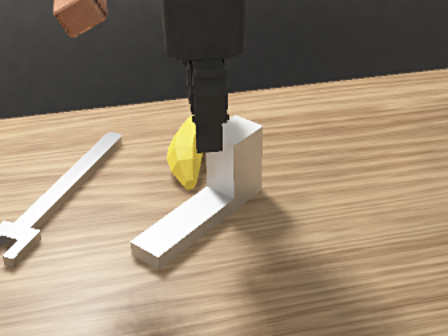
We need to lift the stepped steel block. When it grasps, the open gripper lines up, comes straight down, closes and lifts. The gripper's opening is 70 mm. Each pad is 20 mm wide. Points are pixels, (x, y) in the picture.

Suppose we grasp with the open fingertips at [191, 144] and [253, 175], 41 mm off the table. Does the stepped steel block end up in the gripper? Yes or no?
Yes
